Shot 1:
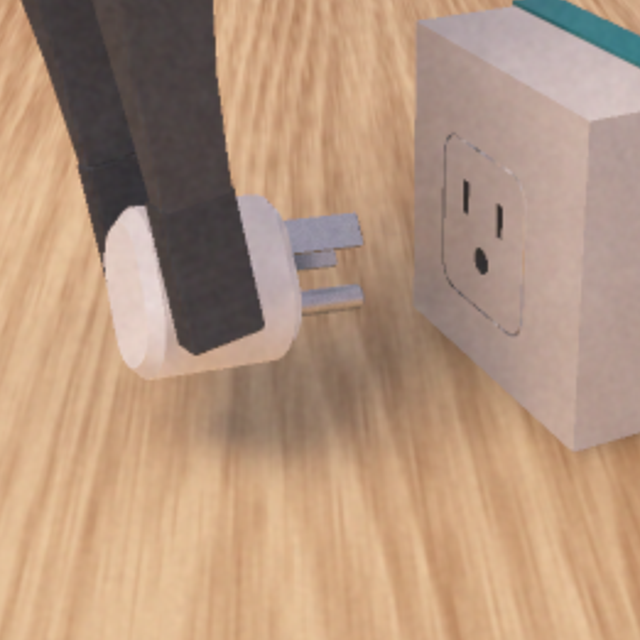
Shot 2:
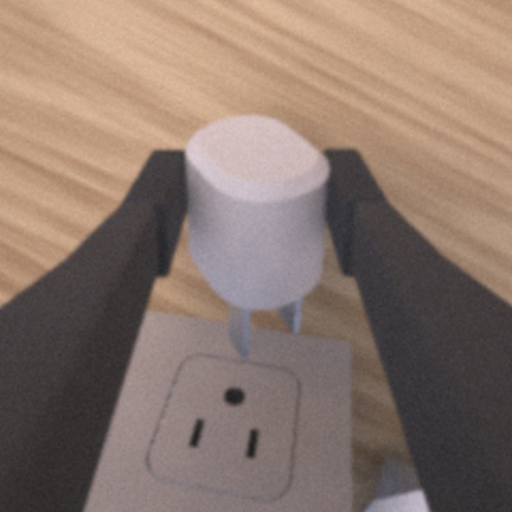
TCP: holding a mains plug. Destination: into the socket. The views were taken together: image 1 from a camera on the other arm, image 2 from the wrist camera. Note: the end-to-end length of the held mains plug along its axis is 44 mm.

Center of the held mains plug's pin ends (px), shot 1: (352, 265)
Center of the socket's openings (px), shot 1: (481, 233)
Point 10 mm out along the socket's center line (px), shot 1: (436, 243)
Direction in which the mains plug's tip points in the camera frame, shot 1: [0.88, -0.07, 0.46]
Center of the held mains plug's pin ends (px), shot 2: (252, 319)
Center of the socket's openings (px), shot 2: (229, 417)
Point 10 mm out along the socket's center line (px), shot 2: (231, 383)
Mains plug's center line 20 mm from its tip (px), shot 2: (253, 246)
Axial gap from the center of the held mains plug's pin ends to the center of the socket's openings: 25.8 mm
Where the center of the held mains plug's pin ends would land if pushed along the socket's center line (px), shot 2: (246, 410)
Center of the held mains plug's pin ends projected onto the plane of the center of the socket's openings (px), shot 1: (472, 239)

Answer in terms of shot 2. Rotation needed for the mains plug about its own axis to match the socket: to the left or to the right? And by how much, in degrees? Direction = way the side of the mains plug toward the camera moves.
40 degrees left

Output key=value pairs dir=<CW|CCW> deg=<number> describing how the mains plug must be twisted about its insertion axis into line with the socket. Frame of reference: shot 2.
dir=CW deg=40

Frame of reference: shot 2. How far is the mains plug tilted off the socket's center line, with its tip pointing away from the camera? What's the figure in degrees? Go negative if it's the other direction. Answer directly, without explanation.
5

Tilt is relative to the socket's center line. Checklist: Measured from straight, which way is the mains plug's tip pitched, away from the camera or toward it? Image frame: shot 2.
The tip is pitched 5° away from the camera.

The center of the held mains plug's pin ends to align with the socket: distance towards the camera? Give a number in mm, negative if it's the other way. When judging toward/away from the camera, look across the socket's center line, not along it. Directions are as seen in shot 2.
2.2

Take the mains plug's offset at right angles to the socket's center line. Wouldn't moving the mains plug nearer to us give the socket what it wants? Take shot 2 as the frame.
Yes
